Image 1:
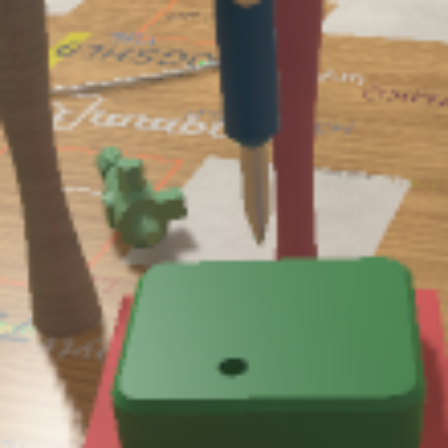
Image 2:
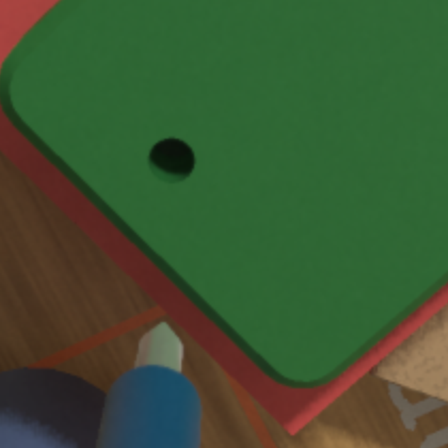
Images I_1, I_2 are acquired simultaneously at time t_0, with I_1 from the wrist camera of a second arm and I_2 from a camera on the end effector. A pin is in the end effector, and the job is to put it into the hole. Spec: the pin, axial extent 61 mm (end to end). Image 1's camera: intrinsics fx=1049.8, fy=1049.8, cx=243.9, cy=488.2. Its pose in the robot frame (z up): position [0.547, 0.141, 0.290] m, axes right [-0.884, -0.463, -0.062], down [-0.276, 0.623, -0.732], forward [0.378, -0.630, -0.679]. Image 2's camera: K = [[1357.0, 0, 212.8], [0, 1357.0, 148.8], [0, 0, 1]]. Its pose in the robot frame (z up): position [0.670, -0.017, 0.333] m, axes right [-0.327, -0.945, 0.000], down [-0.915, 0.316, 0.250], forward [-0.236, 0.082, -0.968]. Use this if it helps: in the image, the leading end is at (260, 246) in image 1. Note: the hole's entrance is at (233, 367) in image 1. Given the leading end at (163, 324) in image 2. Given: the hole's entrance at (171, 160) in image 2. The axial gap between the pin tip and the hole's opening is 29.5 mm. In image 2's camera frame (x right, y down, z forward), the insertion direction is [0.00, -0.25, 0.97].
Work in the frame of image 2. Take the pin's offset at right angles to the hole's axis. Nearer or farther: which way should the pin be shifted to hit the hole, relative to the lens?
Nearer

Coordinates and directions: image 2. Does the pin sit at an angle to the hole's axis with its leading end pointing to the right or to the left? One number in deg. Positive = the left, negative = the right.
-1

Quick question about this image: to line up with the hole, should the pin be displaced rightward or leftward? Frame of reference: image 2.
It should be displaced leftward.

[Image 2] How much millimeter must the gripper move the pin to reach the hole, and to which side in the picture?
1 mm to the left
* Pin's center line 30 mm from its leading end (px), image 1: (248, 64)
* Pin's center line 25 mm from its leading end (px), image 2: (150, 434)
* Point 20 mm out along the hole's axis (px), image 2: (166, 208)
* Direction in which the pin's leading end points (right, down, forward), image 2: [0.01, -0.25, 0.97]
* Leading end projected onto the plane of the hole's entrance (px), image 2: (171, 235)
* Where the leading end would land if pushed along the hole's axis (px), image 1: (268, 388)

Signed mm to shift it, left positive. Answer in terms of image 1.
6 mm

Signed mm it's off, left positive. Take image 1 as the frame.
-6 mm
